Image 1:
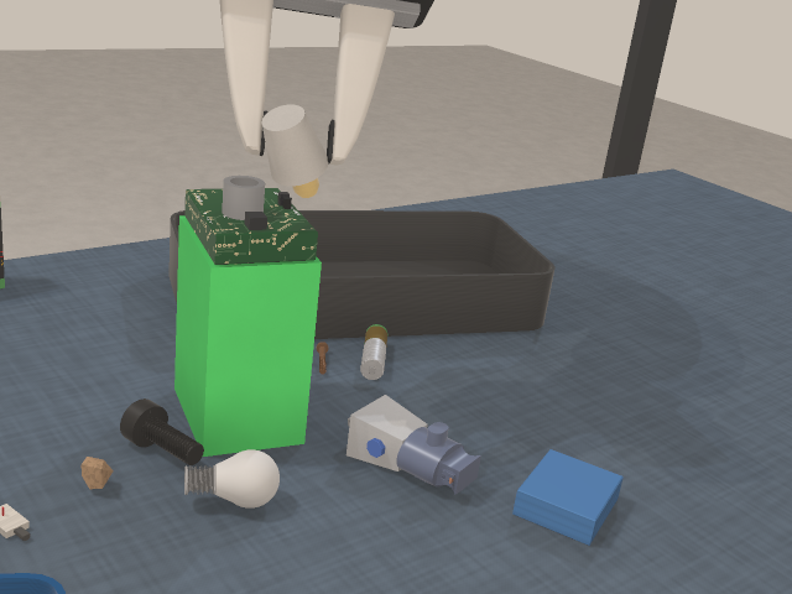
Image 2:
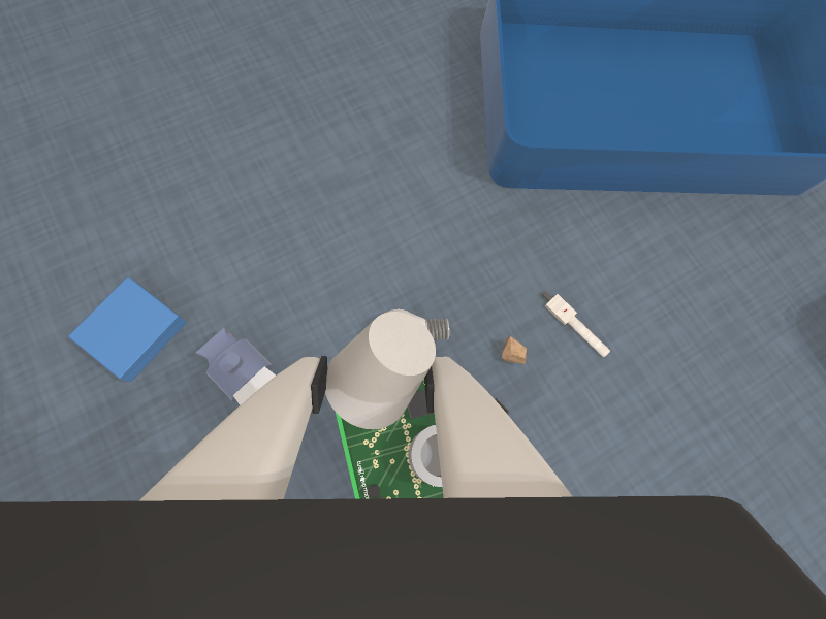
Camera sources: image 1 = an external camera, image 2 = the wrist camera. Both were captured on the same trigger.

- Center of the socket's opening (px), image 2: (441, 455)
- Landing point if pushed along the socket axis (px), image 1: (307, 196)
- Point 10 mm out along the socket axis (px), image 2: (445, 454)
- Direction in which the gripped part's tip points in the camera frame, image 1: [0.20, 0.69, 0.70]
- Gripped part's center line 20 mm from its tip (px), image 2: (372, 379)
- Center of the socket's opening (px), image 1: (244, 181)
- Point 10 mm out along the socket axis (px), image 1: (245, 162)
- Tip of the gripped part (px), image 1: (308, 192)
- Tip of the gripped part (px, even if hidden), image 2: (351, 405)
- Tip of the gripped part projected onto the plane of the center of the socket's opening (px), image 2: (352, 406)
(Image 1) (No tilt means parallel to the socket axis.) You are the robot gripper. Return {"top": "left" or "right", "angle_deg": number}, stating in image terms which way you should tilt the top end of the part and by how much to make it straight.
{"top": "right", "angle_deg": 19}
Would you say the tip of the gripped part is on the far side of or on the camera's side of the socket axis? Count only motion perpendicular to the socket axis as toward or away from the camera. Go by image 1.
Camera's side
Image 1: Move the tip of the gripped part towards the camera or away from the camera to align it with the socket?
Away
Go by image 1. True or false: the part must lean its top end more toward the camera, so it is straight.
False
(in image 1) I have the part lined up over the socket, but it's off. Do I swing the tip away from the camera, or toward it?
Toward the camera.
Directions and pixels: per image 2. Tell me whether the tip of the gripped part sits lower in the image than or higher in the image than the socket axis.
Higher
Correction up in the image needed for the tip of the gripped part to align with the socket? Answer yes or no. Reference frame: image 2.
No
